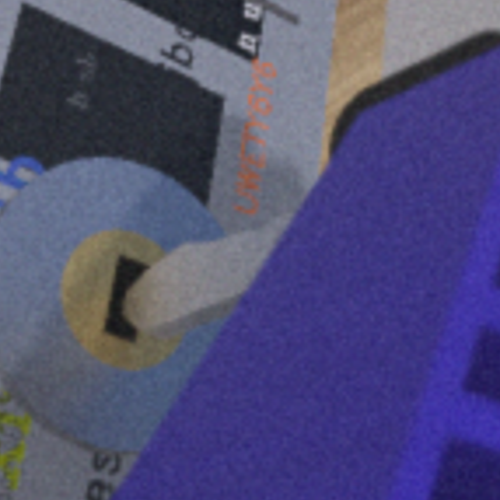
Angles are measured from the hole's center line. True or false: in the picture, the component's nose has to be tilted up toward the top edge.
False
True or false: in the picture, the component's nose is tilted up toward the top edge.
True
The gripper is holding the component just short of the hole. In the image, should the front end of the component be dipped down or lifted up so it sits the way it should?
down
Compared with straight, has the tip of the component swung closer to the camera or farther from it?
closer
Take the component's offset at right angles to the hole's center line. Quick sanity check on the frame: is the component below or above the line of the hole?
Below
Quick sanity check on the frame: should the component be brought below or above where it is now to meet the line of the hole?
Above
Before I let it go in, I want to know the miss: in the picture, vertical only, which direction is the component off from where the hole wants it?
Down
